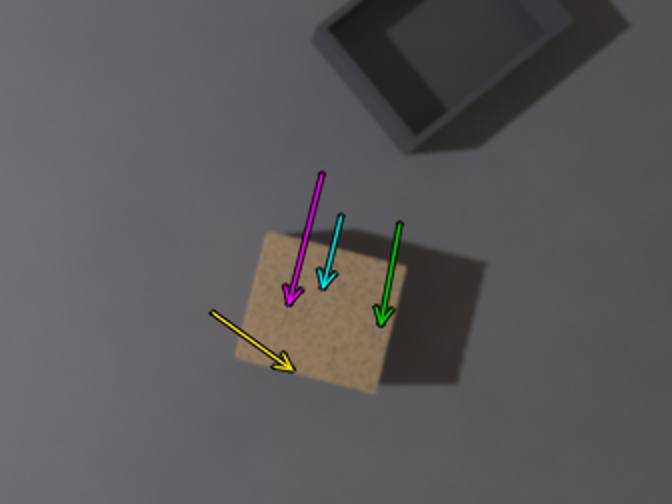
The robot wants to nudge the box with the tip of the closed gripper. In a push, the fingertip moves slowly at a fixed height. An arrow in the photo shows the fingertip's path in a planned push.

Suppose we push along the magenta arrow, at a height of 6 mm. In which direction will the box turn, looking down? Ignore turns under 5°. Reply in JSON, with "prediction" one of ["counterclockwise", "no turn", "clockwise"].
{"prediction": "counterclockwise"}
